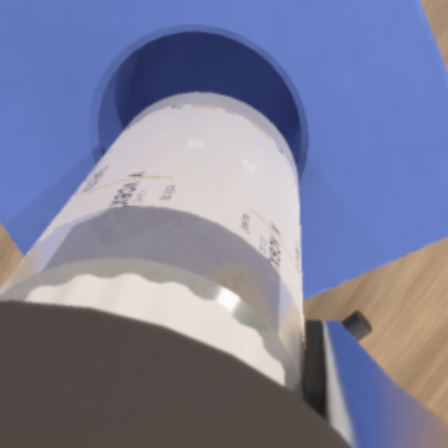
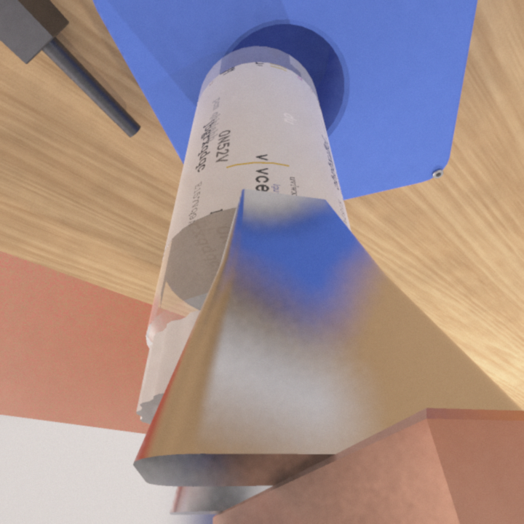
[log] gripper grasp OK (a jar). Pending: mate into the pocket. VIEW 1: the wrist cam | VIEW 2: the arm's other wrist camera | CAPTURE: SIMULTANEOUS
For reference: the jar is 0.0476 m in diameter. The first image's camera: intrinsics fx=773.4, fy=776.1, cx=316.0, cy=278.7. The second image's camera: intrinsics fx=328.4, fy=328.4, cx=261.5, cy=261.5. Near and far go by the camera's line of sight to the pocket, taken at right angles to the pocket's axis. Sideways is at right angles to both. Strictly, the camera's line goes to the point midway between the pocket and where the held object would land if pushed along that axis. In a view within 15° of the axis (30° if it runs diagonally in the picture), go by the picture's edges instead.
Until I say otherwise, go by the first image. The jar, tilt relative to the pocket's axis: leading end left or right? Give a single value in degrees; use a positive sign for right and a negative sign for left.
-1

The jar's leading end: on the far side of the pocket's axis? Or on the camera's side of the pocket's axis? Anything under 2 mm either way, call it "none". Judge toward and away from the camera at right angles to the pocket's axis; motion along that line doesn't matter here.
Far side

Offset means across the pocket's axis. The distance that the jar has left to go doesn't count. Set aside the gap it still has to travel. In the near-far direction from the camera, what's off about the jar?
It's too far from the camera.

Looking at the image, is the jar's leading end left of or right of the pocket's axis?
Right

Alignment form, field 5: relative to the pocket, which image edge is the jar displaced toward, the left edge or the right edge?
Right edge

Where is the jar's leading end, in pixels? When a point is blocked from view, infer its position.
[205, 184]

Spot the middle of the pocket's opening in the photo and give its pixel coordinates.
[199, 139]

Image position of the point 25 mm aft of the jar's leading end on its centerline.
[194, 219]

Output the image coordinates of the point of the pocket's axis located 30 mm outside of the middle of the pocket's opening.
[184, 172]

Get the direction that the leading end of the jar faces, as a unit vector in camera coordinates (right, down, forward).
[-0.03, -0.42, 0.91]

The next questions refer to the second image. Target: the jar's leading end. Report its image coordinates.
[258, 110]

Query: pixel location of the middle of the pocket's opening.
[281, 100]

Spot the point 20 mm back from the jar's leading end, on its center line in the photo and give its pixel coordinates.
[258, 137]

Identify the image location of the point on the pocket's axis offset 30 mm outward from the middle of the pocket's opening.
[286, 139]

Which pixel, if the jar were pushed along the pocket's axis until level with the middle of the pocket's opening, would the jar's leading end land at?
[258, 101]

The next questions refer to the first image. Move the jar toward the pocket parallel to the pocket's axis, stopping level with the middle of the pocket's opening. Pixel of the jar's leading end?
[208, 175]
